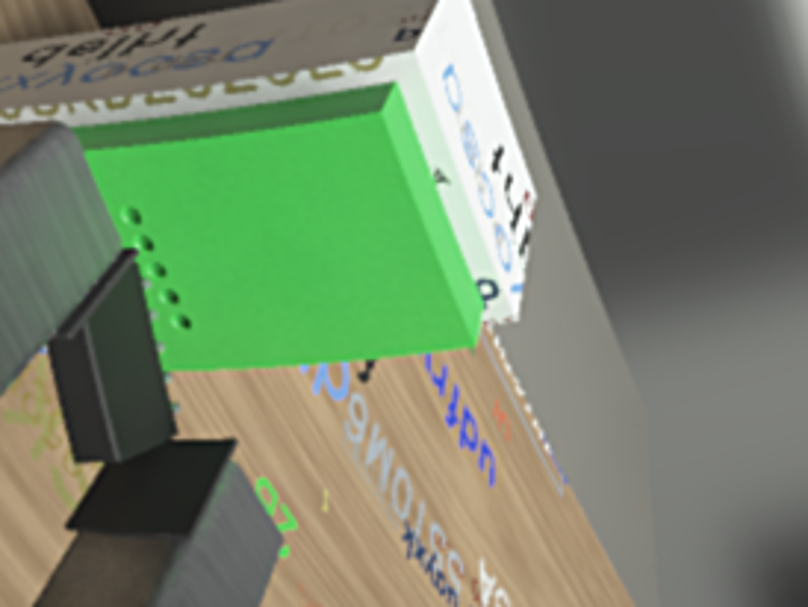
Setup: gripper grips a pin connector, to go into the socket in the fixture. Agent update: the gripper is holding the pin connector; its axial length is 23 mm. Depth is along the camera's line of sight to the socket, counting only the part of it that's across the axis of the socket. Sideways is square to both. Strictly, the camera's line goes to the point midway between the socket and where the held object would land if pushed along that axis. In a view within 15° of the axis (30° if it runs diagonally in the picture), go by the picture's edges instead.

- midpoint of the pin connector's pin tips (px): (159, 345)
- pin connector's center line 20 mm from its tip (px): (86, 360)
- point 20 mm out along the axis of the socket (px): (79, 374)
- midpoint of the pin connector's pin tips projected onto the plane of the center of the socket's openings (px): (177, 318)
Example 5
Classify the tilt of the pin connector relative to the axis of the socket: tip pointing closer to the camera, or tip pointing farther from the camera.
farther
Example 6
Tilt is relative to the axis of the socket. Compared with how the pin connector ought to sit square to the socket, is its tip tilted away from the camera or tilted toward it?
Away from the camera
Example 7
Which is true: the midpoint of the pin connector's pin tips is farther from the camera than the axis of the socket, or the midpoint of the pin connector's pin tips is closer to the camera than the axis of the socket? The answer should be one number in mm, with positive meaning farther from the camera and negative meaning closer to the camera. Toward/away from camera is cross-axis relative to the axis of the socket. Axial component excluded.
4
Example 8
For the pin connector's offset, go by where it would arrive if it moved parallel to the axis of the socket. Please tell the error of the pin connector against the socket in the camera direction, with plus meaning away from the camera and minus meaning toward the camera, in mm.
+4 mm
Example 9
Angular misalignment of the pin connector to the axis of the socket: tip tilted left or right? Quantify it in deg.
right, 14 degrees
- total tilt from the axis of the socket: 32 degrees
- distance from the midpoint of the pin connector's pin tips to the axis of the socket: 6 mm
